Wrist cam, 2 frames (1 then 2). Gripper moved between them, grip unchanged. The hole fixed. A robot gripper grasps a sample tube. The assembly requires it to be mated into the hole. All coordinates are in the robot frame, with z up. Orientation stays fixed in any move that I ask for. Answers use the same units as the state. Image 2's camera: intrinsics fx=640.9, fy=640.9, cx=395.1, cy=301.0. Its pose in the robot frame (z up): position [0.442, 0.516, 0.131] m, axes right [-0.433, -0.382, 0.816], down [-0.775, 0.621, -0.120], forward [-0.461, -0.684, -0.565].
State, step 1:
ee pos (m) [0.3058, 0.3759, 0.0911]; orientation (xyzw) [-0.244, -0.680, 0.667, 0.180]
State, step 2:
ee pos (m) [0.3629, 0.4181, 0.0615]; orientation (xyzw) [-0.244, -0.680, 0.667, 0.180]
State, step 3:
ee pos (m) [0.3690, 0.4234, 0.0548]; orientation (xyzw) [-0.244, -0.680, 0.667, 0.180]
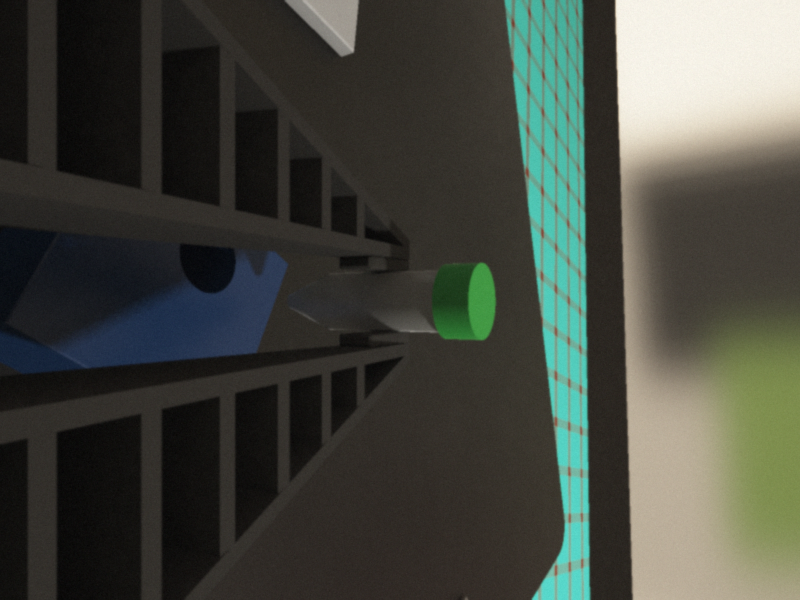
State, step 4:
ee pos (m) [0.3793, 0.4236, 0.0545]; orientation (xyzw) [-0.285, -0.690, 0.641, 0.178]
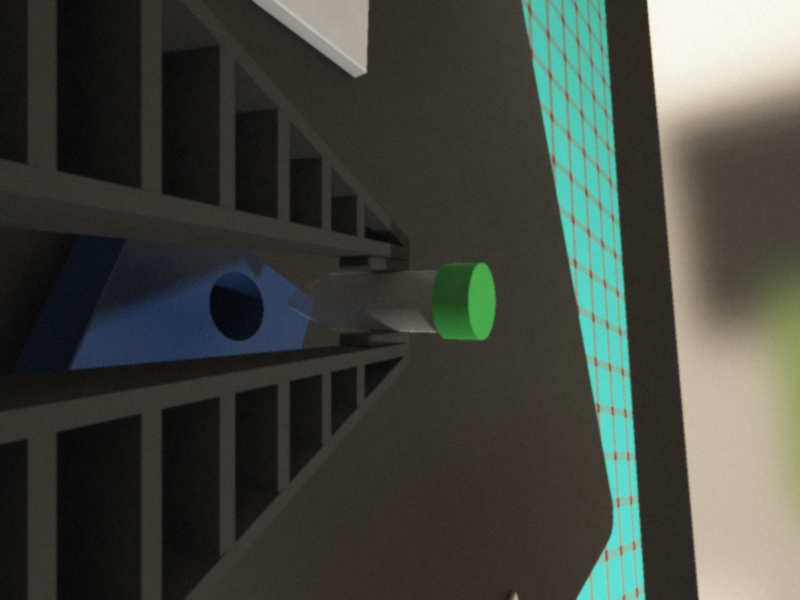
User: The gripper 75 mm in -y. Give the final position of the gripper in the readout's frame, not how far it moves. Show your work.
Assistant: Now at [0.3793, 0.4236, 0.0545]
Move by [0.0000, -0.0750, 0.0000]
x: 0.3793 + 0.0000 = 0.3793
y: 0.4236 - 0.0750 = 0.3486
z: 0.0545 + 0.0000 = 0.0545
=> [0.3793, 0.3486, 0.0545]
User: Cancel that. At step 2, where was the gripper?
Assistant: [0.3629, 0.4181, 0.0615]
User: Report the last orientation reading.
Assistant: [-0.285, -0.690, 0.641, 0.178]
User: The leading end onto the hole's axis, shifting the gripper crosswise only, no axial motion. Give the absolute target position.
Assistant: [0.3843, 0.4298, 0.0545]
